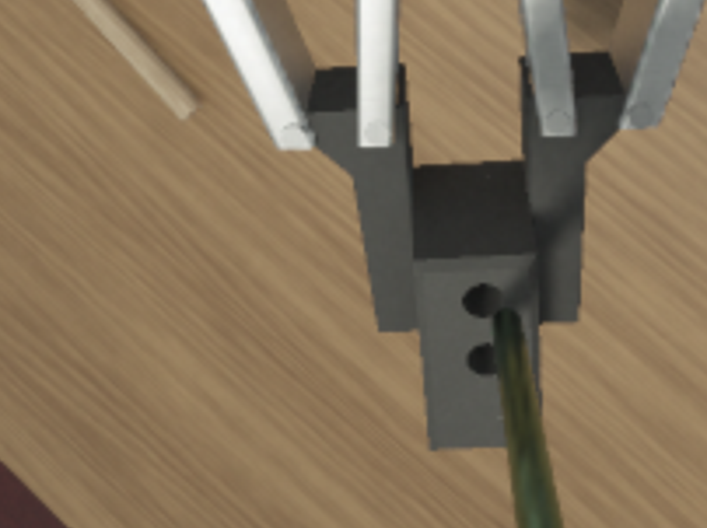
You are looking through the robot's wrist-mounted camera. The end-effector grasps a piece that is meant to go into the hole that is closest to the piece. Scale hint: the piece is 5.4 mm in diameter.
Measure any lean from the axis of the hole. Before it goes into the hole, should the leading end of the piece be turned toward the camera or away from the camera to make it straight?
toward
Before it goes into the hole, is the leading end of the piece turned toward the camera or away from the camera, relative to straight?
away
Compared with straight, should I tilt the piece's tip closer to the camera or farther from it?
Closer to the camera.
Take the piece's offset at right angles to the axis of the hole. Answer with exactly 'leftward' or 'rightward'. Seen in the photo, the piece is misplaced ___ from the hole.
rightward
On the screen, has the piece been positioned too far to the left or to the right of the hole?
It has been positioned too far to the right.
